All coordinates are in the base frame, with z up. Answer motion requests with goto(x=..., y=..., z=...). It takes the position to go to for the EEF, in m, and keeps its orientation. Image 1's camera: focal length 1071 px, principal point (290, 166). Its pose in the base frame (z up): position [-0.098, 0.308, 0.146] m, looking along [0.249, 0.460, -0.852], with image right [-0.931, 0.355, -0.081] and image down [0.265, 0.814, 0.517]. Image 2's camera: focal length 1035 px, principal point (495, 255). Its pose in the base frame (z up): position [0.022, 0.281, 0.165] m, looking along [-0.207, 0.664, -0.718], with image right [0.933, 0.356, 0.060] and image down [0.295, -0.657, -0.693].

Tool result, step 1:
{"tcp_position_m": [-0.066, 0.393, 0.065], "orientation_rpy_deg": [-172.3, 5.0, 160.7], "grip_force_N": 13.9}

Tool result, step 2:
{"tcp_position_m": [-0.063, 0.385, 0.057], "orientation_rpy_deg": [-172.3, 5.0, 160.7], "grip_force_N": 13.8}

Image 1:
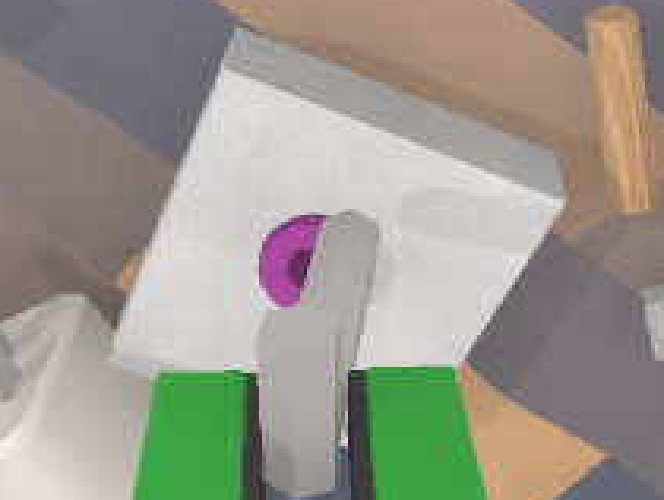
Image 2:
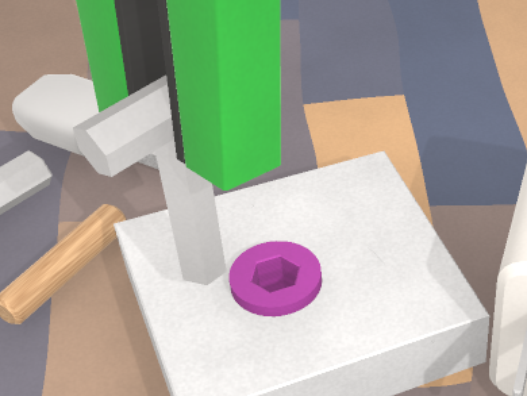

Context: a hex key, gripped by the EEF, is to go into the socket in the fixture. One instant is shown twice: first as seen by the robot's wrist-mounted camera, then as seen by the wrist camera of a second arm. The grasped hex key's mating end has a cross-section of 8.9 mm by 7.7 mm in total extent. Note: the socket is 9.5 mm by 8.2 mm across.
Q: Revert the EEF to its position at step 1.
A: goto(x=-0.066, y=0.393, z=0.065)
